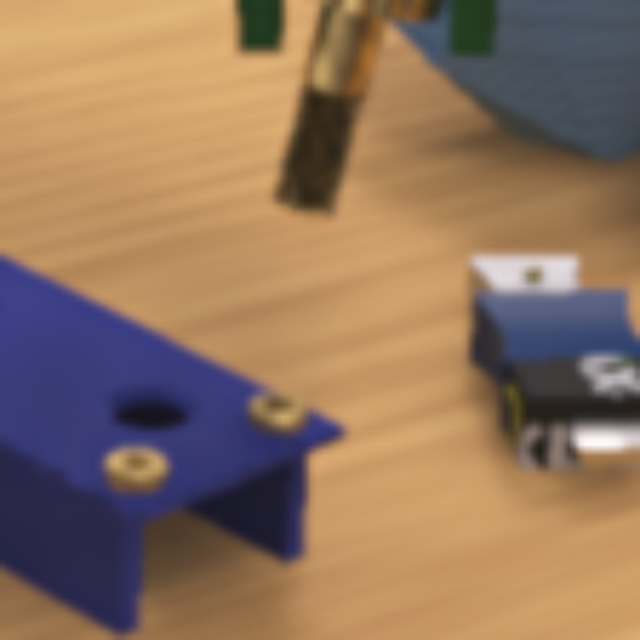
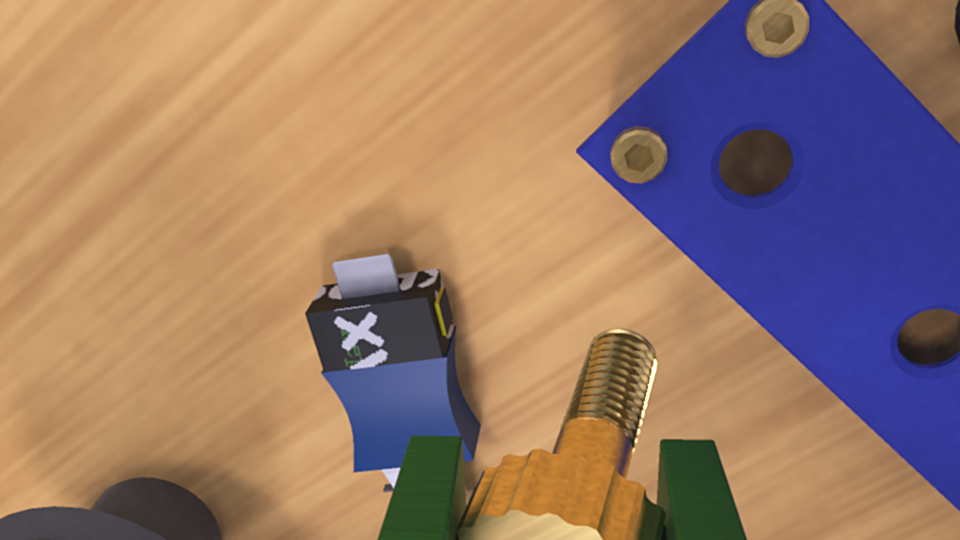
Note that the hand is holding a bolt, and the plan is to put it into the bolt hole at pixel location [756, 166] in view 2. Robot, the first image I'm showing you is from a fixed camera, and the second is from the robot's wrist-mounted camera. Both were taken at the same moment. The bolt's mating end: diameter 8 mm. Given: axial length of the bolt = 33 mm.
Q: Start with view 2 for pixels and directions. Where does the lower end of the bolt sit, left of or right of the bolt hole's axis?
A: left
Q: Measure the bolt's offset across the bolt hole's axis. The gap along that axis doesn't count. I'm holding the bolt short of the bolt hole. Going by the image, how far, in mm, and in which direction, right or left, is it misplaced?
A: 19.5 mm, left
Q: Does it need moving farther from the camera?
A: No.
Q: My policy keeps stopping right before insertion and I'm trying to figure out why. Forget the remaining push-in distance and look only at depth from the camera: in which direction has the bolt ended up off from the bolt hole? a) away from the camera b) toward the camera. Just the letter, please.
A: a
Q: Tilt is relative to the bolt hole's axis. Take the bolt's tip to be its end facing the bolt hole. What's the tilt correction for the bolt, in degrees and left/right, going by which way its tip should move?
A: 13° left
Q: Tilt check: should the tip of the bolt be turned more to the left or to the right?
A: left
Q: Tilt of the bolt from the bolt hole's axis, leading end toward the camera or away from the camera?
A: toward
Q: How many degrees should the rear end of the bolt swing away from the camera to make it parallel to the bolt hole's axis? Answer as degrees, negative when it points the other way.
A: -6
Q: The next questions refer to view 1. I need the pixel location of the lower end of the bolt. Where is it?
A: [302, 207]
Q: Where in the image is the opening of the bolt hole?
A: [150, 407]
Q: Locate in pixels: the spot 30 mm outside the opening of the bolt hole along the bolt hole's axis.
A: [158, 167]
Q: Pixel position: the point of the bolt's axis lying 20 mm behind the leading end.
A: [345, 45]
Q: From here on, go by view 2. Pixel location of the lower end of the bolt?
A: [623, 354]
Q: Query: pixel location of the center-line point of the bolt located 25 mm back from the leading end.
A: [572, 518]
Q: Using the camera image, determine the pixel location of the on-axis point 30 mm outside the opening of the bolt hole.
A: [802, 270]
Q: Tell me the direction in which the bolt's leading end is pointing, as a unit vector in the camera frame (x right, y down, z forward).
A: [0.31, -0.55, 0.78]
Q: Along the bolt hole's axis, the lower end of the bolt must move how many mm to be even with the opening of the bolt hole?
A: 18.7 mm
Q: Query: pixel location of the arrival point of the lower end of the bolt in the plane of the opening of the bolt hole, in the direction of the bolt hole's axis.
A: [621, 282]
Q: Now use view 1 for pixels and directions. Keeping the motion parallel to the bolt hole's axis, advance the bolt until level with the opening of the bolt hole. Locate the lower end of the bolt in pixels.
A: [295, 351]
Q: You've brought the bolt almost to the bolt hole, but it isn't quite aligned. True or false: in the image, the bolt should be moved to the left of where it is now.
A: True
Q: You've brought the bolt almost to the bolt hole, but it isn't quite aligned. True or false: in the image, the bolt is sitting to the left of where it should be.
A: False
